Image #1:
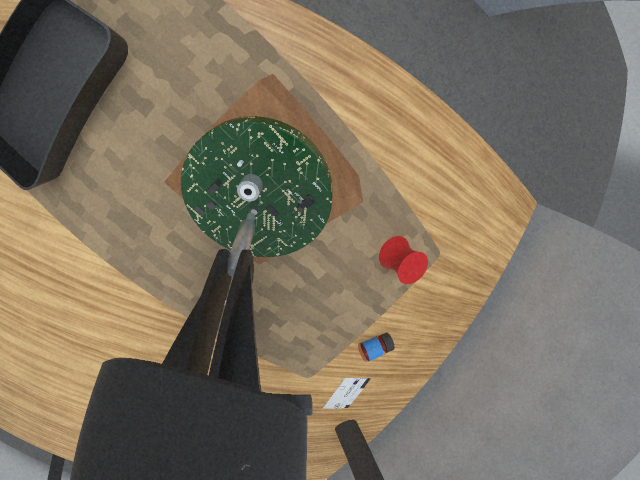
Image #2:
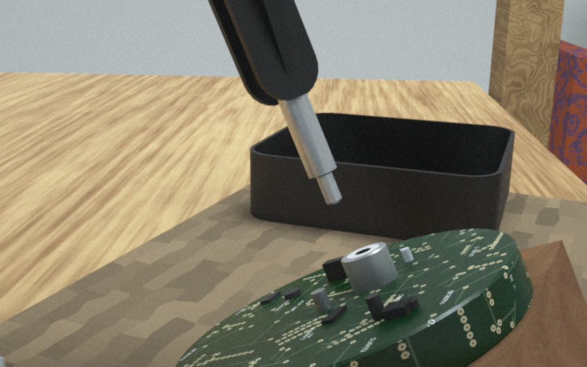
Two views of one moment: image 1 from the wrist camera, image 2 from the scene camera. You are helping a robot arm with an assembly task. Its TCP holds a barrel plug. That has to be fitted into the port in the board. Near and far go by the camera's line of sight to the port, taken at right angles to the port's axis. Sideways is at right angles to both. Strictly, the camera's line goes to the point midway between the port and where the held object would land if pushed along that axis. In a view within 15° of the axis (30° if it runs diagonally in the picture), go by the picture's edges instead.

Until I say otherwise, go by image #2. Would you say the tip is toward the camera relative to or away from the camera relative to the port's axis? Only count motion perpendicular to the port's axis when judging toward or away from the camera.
Toward

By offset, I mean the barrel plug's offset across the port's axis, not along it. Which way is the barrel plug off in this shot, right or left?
It's off to the left.

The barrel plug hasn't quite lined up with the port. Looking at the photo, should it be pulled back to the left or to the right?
It should be pulled back to the right.

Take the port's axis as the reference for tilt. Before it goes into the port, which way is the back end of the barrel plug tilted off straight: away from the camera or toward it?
The back end is tilted 3° toward the camera.

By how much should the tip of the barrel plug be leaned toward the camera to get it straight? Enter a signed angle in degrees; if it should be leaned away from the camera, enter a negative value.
3°

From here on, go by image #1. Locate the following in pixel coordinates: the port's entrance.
(247, 191)

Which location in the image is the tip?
(251, 215)

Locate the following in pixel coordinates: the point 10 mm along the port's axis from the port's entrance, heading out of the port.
(244, 199)

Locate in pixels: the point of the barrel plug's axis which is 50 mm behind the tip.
(233, 271)

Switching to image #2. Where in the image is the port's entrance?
(363, 251)

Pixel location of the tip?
(335, 202)

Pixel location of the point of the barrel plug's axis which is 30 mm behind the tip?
(301, 119)

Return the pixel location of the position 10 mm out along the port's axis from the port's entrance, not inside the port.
(352, 225)

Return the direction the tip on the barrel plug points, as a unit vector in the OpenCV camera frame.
[0.38, 0.92, 0.12]

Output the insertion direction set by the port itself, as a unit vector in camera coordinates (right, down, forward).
[0.37, 0.92, 0.08]

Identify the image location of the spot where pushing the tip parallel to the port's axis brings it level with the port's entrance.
(357, 259)

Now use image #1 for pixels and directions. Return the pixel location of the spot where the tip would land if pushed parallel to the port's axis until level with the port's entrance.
(258, 198)

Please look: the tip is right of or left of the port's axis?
Right
